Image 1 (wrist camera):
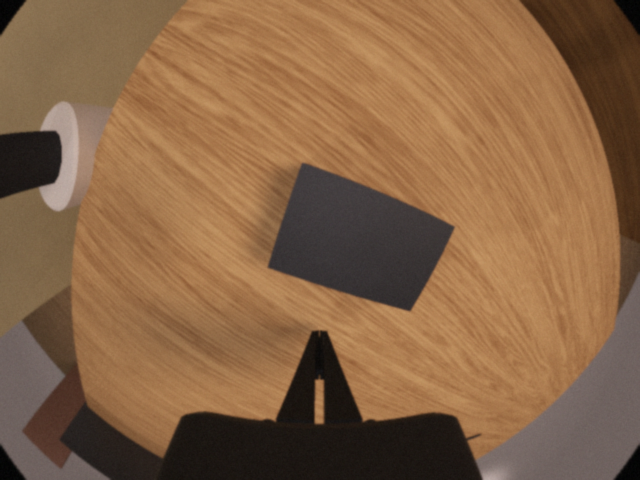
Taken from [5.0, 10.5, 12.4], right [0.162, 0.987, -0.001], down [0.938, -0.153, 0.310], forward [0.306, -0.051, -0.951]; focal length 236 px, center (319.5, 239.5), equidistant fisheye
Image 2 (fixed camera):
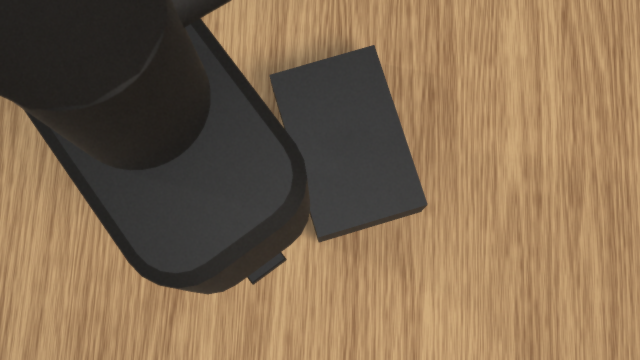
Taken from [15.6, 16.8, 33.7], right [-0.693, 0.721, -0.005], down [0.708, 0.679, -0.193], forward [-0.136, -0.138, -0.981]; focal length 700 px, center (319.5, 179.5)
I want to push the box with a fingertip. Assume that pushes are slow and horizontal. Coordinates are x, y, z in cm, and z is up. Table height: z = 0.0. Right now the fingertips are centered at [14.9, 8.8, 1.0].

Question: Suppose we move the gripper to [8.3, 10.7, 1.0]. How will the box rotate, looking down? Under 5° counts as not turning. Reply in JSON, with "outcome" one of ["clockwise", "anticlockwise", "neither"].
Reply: {"outcome": "clockwise"}

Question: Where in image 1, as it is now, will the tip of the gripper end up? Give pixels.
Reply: [334, 230]

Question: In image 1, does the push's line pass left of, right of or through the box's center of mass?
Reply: Left of it

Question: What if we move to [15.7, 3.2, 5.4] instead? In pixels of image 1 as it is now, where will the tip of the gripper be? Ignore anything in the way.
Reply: [222, 399]
